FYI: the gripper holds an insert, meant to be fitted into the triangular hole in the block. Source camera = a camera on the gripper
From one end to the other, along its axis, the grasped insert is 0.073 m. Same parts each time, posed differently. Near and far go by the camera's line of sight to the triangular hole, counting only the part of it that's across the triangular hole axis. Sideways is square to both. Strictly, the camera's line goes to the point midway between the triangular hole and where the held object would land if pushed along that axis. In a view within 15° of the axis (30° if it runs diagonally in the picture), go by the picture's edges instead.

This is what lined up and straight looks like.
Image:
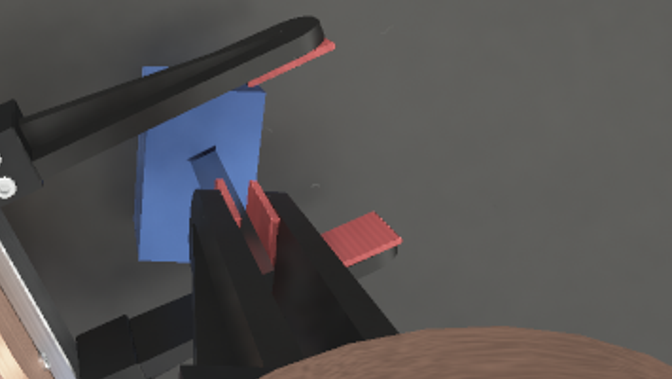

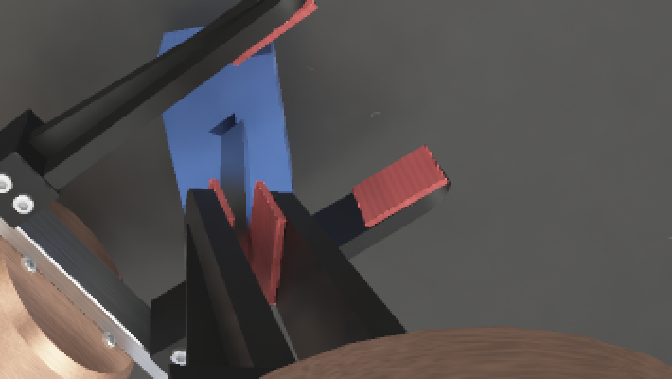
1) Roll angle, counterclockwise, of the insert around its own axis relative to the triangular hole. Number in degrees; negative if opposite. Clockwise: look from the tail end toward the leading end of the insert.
+2
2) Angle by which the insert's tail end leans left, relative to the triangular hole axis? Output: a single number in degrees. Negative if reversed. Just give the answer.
-2
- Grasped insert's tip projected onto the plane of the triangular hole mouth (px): (237, 127)

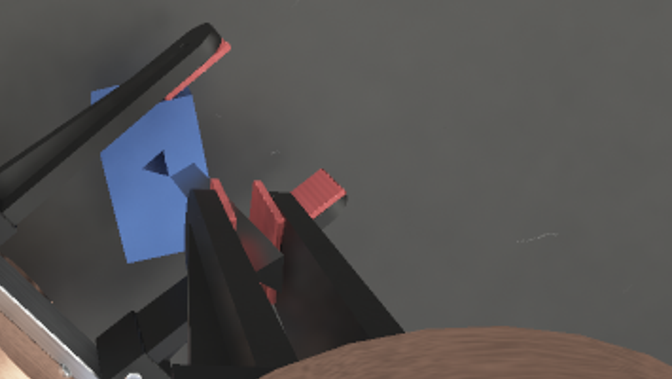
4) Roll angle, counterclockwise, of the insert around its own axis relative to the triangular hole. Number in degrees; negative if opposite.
-13
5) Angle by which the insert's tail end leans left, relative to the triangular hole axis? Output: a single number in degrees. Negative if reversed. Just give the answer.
-7
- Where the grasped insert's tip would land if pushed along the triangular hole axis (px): (175, 143)
